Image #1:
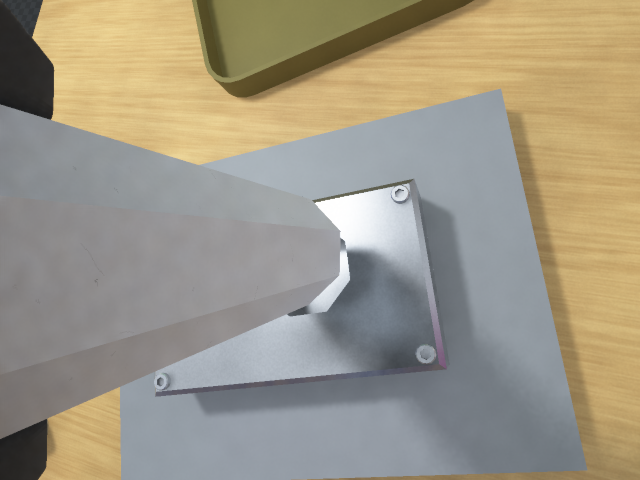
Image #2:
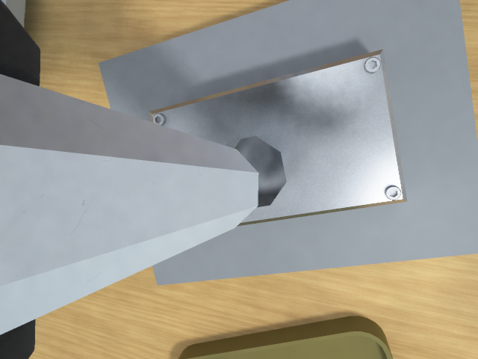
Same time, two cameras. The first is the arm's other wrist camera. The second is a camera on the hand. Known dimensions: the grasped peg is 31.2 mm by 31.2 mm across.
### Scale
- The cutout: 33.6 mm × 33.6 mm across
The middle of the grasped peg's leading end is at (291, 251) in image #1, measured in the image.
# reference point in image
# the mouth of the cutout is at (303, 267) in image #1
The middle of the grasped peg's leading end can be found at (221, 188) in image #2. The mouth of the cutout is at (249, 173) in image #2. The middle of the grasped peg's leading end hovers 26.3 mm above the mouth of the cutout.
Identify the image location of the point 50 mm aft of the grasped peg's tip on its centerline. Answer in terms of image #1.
(204, 256)
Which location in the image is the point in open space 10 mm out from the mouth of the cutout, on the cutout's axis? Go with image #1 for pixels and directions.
(293, 263)
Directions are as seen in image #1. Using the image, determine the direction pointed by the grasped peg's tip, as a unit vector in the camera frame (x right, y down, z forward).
[0.28, 0.00, 0.96]
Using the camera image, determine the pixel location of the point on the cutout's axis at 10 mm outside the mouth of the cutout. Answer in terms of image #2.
(244, 177)
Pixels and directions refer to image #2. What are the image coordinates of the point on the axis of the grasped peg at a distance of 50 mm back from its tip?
(158, 191)
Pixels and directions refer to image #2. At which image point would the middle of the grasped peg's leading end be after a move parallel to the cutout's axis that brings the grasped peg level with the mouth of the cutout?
(237, 177)
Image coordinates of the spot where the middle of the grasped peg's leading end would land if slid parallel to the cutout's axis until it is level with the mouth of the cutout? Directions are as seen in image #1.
(318, 263)
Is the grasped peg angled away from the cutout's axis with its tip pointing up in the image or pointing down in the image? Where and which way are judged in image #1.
up
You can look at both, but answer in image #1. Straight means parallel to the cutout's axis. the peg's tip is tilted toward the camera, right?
no
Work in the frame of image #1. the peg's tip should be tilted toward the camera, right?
yes
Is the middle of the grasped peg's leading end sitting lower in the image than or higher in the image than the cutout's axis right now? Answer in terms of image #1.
higher
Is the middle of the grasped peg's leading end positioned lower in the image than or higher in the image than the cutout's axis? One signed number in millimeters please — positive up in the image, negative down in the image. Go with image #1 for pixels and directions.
3.5
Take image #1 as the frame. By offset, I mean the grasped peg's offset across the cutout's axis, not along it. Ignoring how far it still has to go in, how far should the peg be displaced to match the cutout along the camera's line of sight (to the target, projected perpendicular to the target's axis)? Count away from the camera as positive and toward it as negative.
+4.7 mm
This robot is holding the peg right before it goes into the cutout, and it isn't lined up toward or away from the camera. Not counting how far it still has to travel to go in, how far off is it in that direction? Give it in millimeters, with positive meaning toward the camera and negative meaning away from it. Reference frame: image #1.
+4.7 mm
